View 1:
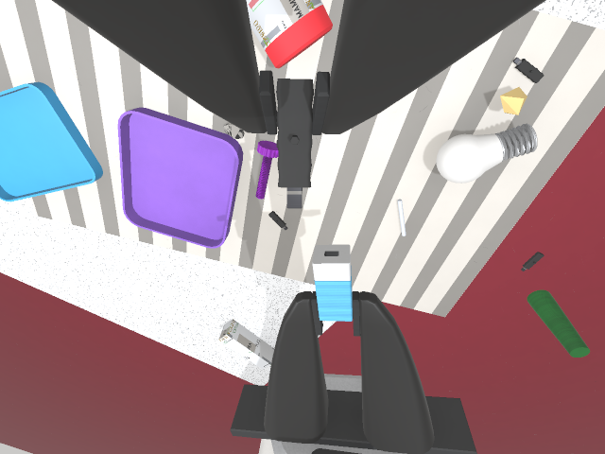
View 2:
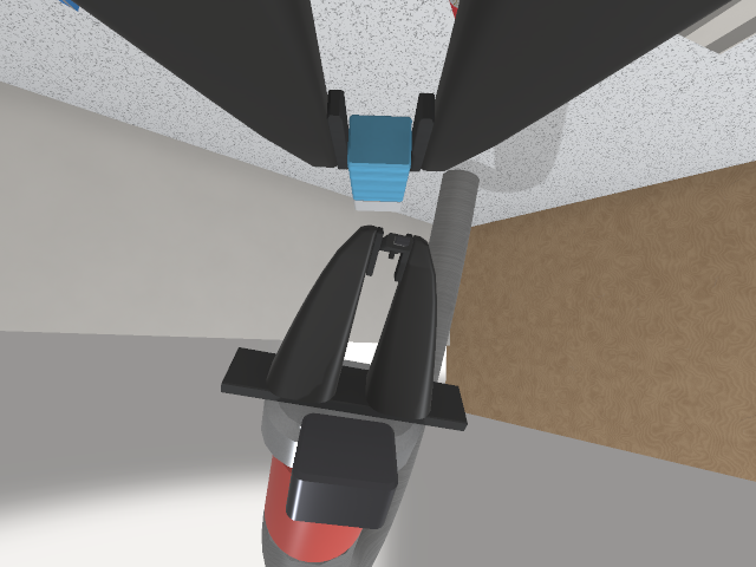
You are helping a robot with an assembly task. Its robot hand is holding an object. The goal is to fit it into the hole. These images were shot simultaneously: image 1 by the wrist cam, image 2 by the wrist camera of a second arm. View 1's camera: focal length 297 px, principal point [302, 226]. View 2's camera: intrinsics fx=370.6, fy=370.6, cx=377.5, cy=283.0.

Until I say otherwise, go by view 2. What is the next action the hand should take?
Tilt the object's rear end 8° to the right and 8° toward the viewer, pivoting on its leading end. Roll it 9° clockwise, as seen from its rear end. Move the object 8.3 mm to the left and 5.5 mm away from the viewer. Then guide it straight in.

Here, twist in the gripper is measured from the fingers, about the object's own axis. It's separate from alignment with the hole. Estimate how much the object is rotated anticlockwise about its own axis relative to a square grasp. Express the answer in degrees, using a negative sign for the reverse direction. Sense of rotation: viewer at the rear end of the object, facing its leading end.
0
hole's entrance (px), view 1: [331, 253]
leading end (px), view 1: [294, 207]
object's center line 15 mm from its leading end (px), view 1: [294, 144]
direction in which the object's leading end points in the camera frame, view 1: [-0.02, 0.92, 0.39]
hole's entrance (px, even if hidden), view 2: [378, 192]
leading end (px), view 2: [403, 240]
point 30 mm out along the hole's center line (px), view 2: [377, 227]
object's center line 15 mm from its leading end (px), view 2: [394, 244]
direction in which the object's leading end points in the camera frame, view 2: [0.12, 0.04, -0.99]
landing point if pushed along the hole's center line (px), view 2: [409, 220]
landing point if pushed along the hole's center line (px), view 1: [303, 268]

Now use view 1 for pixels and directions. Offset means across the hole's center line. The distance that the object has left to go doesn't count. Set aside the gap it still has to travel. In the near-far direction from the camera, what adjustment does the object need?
Move it farther from the camera.
